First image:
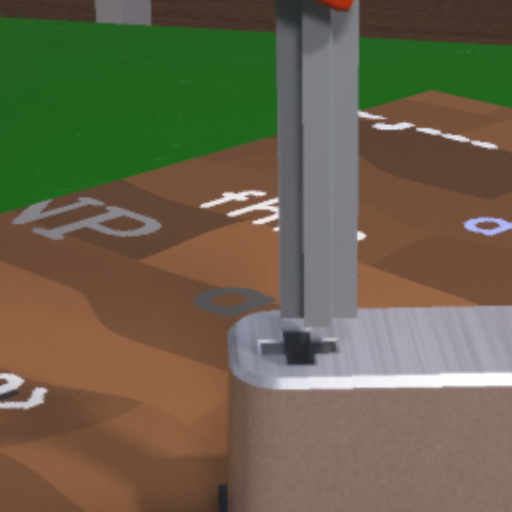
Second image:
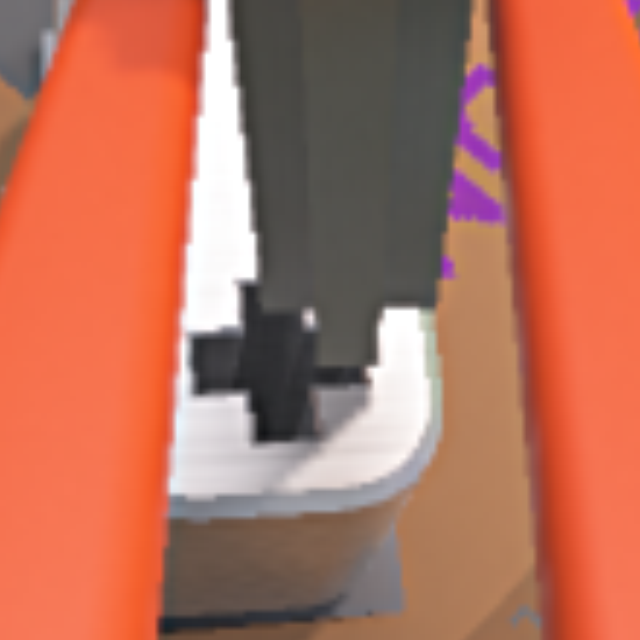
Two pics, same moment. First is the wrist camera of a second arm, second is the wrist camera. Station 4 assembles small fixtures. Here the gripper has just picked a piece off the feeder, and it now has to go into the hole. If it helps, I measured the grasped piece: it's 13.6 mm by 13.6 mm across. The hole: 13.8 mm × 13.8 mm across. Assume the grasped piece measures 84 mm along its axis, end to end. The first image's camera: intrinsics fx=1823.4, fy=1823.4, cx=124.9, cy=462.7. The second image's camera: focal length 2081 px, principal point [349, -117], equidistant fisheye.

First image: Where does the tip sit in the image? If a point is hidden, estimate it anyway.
[318, 313]

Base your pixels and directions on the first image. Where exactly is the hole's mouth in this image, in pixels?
[298, 346]

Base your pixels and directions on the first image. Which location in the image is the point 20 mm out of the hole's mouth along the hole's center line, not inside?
[301, 245]

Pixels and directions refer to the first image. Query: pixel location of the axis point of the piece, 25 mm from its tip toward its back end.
[318, 176]

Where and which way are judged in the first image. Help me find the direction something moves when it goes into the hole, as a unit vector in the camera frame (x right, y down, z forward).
[0.03, 0.85, 0.52]

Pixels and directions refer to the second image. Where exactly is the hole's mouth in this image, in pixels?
[277, 358]

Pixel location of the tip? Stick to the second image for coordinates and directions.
[349, 282]

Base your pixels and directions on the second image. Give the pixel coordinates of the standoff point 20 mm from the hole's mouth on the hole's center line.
[301, 270]

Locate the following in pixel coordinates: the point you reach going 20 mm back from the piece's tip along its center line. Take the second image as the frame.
[349, 188]

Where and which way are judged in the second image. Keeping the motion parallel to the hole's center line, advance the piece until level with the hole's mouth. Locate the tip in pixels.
[336, 321]

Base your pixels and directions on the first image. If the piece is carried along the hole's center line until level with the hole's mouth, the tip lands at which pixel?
[317, 358]

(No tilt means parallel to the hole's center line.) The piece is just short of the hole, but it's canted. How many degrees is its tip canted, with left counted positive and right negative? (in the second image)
-5.9°

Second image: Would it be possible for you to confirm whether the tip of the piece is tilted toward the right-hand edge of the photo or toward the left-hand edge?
It is tilted toward the right-hand edge.

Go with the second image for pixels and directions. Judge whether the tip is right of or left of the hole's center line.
Right

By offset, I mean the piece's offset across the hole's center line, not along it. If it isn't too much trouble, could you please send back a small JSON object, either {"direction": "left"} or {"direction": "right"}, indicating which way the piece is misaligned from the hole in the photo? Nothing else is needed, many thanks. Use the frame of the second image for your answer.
{"direction": "right"}

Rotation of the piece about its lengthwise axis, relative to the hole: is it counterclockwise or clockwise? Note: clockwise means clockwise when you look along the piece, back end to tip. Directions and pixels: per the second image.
Clockwise

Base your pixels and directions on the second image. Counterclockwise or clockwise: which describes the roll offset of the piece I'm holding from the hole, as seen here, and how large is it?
Clockwise, 6.0°.

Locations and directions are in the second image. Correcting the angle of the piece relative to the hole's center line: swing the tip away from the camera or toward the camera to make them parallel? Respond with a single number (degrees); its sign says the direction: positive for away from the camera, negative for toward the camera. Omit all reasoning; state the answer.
-3.6

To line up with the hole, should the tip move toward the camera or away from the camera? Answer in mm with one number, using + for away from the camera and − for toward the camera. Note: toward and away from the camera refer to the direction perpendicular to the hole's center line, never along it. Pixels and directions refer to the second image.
-5

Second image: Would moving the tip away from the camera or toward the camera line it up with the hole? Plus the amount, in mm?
Toward, 5 mm

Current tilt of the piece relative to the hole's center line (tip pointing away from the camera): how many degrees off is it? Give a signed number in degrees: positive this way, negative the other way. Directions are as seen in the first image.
-6.6

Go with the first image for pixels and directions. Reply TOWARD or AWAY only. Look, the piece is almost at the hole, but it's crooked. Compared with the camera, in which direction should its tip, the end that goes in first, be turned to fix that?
AWAY

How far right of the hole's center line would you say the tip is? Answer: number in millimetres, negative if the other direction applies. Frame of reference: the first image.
3
